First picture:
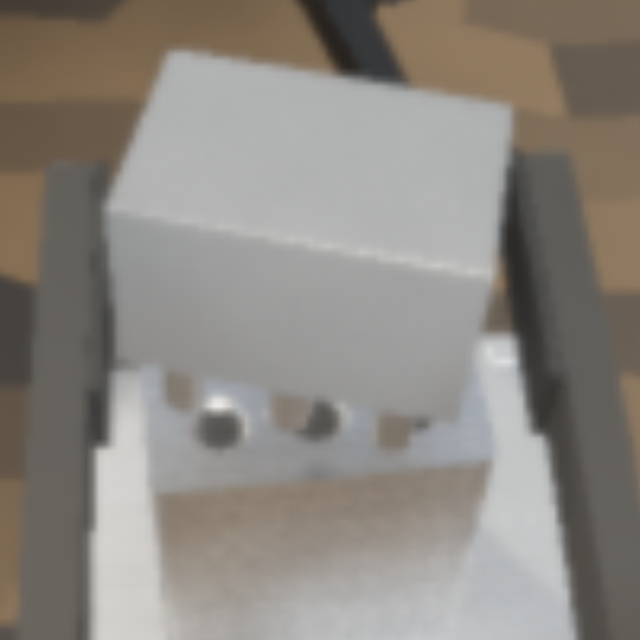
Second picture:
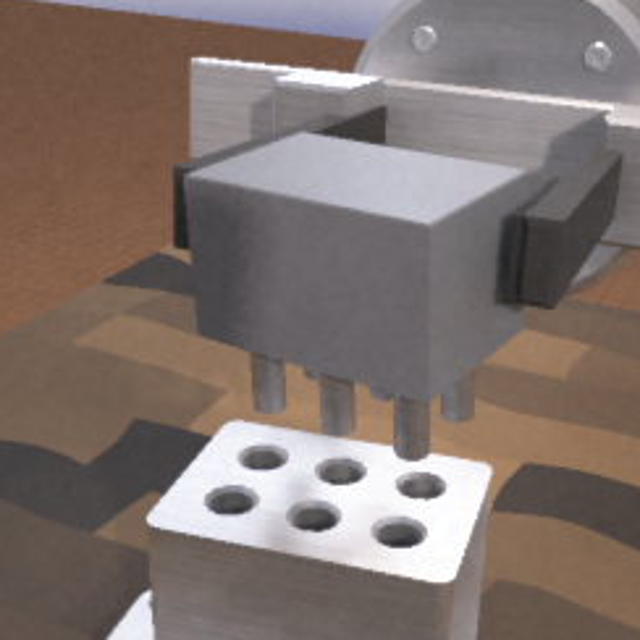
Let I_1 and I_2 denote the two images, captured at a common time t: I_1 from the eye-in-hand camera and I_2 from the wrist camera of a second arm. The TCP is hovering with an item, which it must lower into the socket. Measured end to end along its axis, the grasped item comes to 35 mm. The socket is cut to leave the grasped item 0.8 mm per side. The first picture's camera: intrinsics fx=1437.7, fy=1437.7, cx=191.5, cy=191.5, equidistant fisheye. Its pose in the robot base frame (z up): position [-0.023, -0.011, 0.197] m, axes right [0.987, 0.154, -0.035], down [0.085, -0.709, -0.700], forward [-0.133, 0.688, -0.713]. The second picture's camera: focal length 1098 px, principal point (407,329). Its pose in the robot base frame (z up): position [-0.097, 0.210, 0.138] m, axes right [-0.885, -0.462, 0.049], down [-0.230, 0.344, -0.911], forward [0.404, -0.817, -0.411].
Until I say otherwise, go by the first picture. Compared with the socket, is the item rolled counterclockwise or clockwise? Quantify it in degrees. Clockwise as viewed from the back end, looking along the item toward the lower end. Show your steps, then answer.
Across its lower end, its midline runs from (183,354) to (413,397)
Matched to the socket, that would run from (180,382) to (412,368)
So it's rolled about 18° clockwise
So: clockwise, 18°

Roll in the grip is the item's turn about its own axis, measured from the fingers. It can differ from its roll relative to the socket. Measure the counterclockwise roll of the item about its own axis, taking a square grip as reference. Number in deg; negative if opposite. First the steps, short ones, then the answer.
Across its lower end, its midline runs from (183,354) to (413,397)
Square in the fingers, that would run from (180,376) to (413,374)
So it's rolled about 14° clockwise
So: -14

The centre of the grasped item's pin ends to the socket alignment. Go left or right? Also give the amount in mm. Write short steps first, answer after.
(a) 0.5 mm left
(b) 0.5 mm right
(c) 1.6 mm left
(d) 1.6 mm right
Lower end at (297,375), socket at (310,377)
Gap along the axis ≈ 10.0 mm
Pushed straight in, it lands at (295,425)
Its miss has a component of 12.9 px left
Scale that way ≈ 8.11 px/mm
Offset = 12.9 / 8.11 = 1.6 mm
So: d

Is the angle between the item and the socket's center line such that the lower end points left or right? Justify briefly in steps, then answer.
Lower end at (297,375)
30 mm back along its center line: (316,189)
If it were straight, that would be at (303,195)
The difference has a component of 13.2 px right
At about 9.91 px/mm, that's 13.2 / 9.91 = 1.3 mm
Its back end leans asin(1.3 / 30) = 2° that way, so its lower end points left
So: left

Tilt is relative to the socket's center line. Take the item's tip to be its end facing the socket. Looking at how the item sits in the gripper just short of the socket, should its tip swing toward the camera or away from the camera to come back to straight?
Its tip should swing 2° away from the camera.

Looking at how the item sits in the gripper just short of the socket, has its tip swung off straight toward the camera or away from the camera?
Its tip has swung 2° toward the camera.

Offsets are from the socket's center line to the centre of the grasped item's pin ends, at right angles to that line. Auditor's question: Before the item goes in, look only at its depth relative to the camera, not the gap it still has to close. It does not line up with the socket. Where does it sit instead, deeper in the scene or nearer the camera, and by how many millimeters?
Nearer the camera, 7.4 mm
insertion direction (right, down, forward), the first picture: [0.04, 0.70, 0.71]
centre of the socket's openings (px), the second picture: (327,492)
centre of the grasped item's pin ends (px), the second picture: (363,410)
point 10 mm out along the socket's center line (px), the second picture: (329,430)
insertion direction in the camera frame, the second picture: [-0.05, 0.91, 0.41]
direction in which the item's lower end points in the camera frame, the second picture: [0.00, 0.91, 0.42]
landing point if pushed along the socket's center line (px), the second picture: (360,470)

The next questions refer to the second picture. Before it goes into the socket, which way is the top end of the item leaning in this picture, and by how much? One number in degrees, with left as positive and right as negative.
3°
